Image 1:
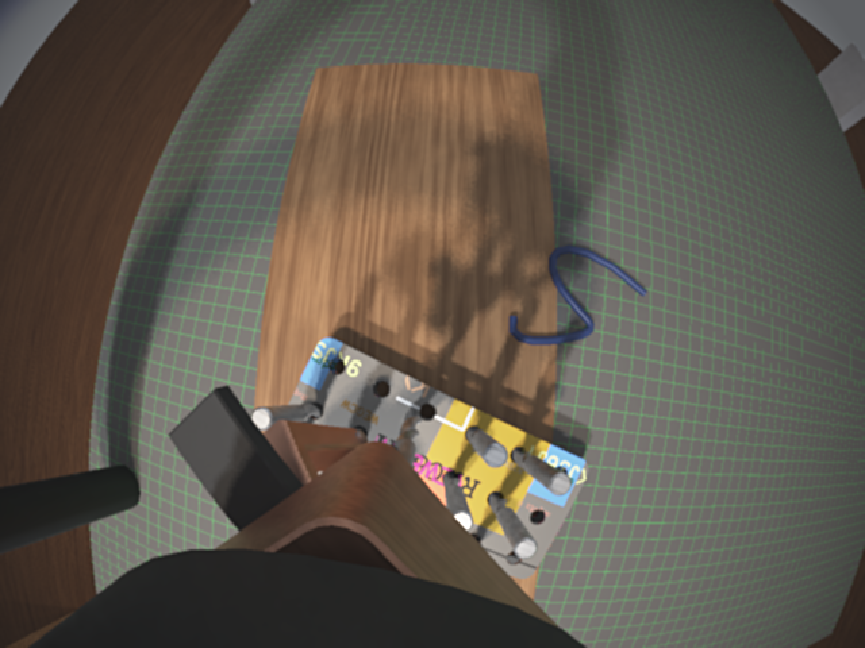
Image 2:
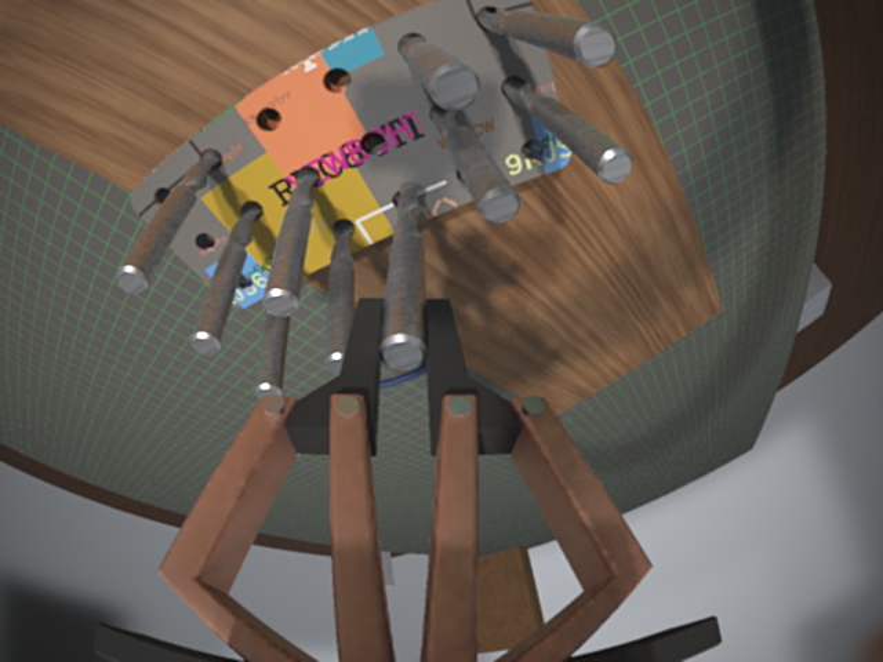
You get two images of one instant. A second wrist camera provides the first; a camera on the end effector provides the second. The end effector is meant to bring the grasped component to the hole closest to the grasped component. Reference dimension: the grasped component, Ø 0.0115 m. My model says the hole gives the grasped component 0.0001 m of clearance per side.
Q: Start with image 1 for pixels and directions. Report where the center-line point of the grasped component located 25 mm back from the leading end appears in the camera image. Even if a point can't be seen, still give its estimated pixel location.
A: [411, 426]
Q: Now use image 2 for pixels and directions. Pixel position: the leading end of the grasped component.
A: [411, 187]
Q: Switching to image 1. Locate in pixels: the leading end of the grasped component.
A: [414, 416]
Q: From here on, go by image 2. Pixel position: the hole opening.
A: [404, 200]
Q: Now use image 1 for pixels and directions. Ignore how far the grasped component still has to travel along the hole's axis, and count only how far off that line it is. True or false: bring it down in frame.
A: False
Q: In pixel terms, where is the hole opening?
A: [427, 412]
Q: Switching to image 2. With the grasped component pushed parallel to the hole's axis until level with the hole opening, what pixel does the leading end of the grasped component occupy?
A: [411, 185]
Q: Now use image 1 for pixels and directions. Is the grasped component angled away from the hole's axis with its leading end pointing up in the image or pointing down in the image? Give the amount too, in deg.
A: 11° up
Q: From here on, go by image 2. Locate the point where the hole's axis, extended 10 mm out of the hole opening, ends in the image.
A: [406, 210]
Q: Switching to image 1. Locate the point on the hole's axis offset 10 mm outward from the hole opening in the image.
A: [427, 412]
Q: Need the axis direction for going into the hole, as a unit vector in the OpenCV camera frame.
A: [0.02, 0.12, 0.99]
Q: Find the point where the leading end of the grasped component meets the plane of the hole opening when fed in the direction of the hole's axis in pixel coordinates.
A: [414, 415]
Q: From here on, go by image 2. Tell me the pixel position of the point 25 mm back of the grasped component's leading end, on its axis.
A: [410, 205]
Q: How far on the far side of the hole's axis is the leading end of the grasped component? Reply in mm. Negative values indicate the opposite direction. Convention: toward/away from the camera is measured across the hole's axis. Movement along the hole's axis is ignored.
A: -7.8
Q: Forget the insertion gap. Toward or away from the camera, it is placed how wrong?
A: Too much toward the camera
